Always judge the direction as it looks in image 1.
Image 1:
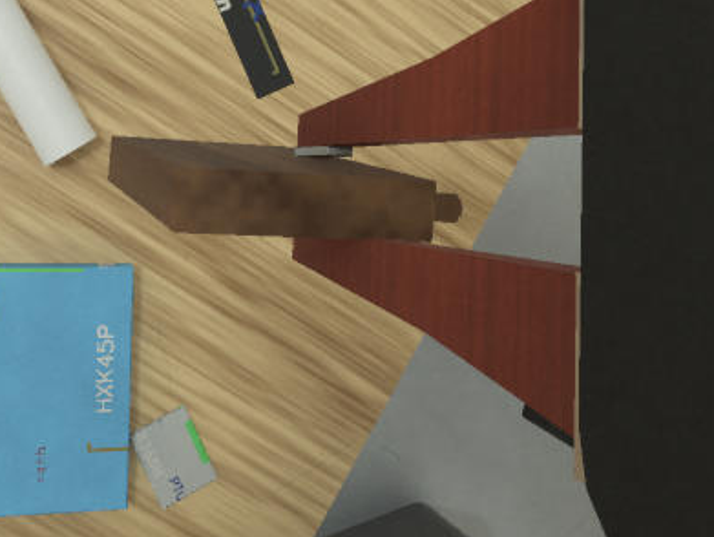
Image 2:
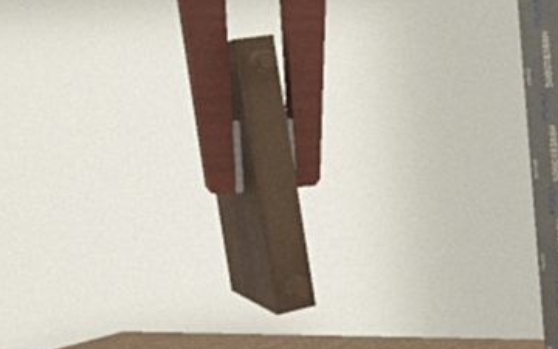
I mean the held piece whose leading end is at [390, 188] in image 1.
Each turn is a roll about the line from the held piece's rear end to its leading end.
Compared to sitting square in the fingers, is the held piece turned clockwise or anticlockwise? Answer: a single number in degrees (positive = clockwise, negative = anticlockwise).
6

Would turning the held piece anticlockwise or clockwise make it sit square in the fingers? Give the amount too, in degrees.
anticlockwise, 6 degrees
